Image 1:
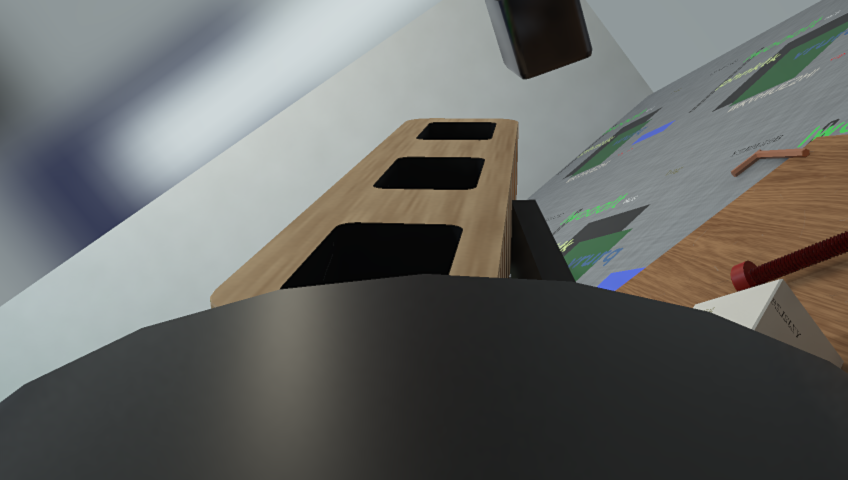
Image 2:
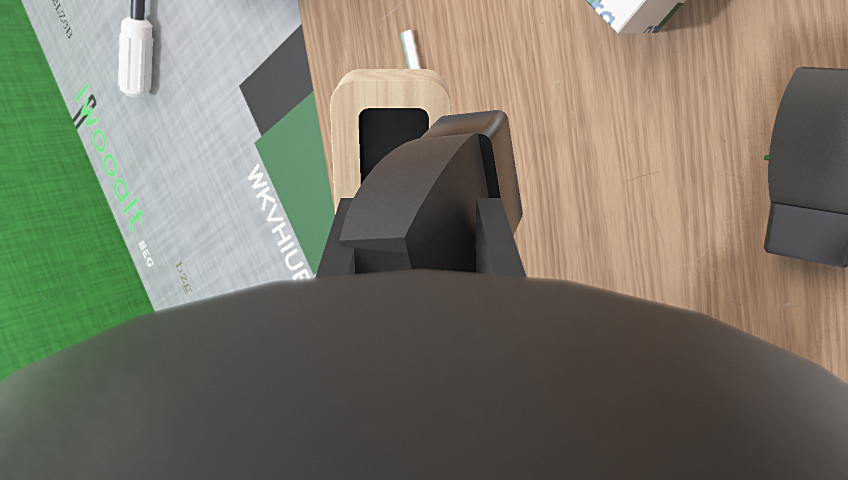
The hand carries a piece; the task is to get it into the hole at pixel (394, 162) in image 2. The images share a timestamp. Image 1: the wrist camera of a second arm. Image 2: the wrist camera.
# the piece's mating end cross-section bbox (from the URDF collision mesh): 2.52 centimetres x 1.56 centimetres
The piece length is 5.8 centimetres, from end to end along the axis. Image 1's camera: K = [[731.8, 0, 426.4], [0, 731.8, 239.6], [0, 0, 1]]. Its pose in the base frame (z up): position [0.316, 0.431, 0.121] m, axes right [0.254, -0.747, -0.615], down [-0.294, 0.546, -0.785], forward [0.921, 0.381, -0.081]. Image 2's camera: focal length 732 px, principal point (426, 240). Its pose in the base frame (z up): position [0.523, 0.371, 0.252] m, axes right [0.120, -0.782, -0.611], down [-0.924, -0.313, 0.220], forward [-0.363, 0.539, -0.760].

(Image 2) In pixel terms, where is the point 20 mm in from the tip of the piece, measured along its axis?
(457, 205)

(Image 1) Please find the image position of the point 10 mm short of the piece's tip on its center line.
(533, 16)

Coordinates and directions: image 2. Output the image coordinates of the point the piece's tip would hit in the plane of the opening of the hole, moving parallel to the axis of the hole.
(476, 150)

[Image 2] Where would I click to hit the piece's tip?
(481, 167)

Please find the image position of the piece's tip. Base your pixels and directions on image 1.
(546, 61)

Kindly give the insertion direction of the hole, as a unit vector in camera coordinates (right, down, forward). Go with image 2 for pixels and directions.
[-0.01, -0.37, 0.93]

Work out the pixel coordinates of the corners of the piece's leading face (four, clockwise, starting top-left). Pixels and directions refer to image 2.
(438, 117), (506, 110), (523, 216), (458, 220)

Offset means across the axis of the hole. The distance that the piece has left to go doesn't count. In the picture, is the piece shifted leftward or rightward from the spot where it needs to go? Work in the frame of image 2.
It's shifted rightward.

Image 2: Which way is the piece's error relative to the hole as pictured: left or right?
Right

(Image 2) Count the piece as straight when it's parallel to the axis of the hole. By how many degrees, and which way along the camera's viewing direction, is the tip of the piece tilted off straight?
5° toward the camera

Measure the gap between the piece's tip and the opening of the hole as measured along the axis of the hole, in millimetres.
15

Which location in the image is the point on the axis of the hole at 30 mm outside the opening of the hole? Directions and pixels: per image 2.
(389, 203)

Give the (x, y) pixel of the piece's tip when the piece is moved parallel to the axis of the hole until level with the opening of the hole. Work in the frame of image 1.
(544, 128)

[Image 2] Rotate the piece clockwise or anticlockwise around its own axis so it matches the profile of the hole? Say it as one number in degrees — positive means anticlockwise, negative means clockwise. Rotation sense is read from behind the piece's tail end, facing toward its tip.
-11

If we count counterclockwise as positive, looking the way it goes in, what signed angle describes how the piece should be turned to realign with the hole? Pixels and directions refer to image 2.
-11°

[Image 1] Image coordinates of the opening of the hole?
(458, 130)

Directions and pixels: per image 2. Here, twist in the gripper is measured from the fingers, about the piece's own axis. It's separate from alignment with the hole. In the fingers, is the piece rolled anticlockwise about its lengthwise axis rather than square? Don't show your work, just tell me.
yes

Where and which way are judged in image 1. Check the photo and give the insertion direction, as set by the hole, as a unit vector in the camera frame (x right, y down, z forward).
[0.02, 0.95, 0.30]

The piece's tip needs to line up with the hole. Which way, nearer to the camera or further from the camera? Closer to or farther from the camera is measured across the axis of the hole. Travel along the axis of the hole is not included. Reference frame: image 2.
further

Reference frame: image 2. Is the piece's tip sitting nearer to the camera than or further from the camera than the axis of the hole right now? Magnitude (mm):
1 mm nearer

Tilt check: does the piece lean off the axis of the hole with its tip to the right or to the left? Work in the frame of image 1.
right

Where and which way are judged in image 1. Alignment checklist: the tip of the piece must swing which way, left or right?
left
